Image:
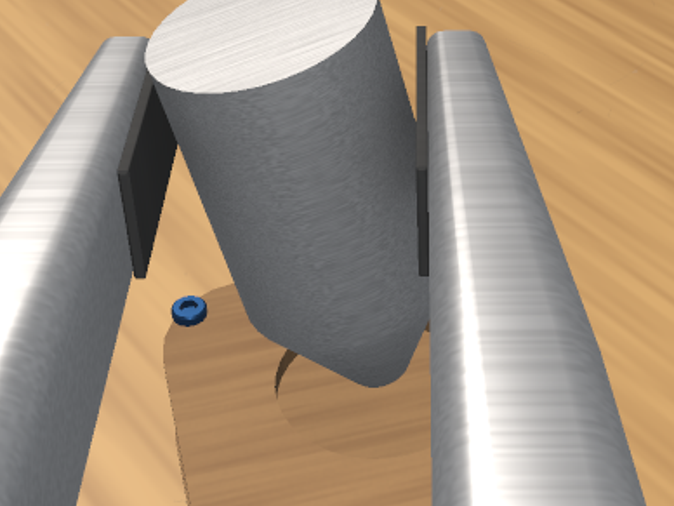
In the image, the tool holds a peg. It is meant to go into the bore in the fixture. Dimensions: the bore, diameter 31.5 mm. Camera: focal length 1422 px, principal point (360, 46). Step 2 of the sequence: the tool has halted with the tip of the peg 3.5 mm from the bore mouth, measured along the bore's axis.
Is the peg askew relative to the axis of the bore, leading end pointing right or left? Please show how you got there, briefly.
Leading end at (380, 365)
50 mm back along its center line: (286, 96)
If it were straight, that would be at (367, 89)
The difference has a component of 81.8 px left
At about 7.56 px/mm, that's 81.8 / 7.56 = 10.8 mm
Its tail end leans asin(10.8 / 50) = 12° that way, so its leading end points right
Answer: Right
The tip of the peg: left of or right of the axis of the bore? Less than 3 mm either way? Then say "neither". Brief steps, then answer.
Leading end at (380, 365), bore at (378, 378)
Gap along the axis ≈ 3.5 mm
Pushed straight in, it lands at (380, 382)
Its miss has a component of 2.6 px right
Scale that way ≈ 6.58 px/mm
Offset = 2.6 / 6.58 = 0.4 mm
Answer: neither
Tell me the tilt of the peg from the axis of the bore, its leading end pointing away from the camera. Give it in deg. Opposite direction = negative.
-1
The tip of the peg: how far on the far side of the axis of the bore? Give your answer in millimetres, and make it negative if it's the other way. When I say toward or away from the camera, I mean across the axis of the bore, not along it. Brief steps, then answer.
Leading end at (380, 365), bore at (378, 378)
Gap along the axis ≈ 3.5 mm
Pushed straight in, it lands at (380, 382)
Its miss has a component of 4.1 px toward the camera
Scale that way ≈ 4.81 px/mm
Offset = 4.1 / 4.81 = 0.9 mm
Answer: -0.9
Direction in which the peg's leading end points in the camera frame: [0.26, 0.83, 0.50]
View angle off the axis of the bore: 45°
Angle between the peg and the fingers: 90°
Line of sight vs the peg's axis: 48°
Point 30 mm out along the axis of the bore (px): (370, 224)
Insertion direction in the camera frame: [0.04, 0.85, 0.53]
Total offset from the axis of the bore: 0.9 mm
